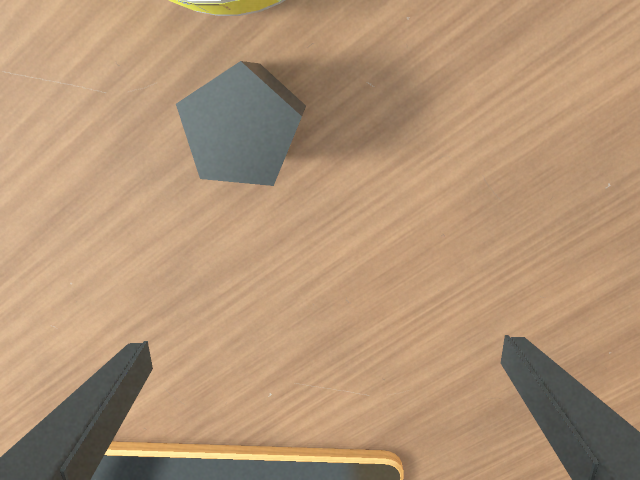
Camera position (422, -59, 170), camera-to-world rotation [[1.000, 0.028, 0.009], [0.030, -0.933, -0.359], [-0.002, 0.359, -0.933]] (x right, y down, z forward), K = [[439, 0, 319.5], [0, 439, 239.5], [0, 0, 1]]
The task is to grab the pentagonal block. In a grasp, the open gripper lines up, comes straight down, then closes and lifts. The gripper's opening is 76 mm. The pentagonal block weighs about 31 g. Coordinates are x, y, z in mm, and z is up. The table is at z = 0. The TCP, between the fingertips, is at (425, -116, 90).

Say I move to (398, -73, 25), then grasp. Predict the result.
It's held firmly, and lifts cleanly.

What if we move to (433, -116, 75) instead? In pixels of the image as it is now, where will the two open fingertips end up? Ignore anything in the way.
(204, 319) and (511, 314)

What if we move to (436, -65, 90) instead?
(183, 112) and (619, 104)
